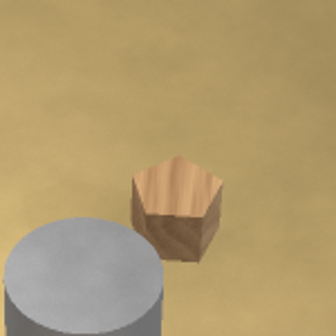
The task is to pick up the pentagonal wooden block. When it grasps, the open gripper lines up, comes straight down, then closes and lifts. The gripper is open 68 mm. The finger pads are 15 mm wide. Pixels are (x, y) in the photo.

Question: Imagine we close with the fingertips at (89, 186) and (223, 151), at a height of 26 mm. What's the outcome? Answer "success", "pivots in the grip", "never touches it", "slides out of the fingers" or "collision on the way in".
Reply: success
